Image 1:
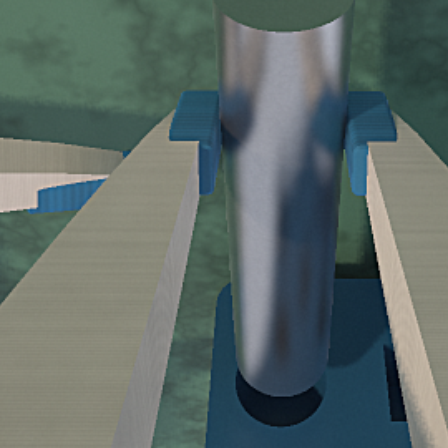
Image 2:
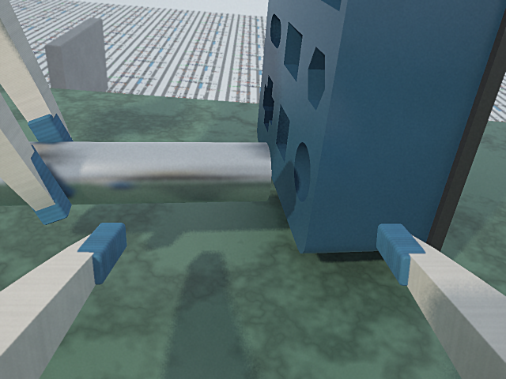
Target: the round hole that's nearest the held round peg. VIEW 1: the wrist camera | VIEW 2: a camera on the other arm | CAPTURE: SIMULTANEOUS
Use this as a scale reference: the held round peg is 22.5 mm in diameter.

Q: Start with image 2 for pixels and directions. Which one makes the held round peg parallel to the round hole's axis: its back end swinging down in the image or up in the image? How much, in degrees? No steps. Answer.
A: 0 degrees
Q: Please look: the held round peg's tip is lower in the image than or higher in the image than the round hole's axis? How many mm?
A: higher, 0.1 mm
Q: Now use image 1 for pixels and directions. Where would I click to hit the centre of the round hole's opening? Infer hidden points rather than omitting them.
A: (280, 380)
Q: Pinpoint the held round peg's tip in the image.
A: (282, 351)
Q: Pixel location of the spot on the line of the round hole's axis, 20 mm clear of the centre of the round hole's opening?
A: (281, 338)
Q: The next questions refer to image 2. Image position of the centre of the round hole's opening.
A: (301, 172)
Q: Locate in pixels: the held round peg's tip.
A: (265, 171)
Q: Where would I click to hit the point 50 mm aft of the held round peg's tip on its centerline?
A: (130, 172)
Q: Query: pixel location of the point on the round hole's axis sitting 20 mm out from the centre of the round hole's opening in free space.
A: (250, 172)
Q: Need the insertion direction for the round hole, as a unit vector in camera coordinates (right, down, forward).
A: [0.99, -0.01, 0.17]
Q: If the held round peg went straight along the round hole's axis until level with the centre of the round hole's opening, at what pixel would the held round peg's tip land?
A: (301, 171)
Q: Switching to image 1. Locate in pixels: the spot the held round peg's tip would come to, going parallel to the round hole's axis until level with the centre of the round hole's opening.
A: (282, 380)
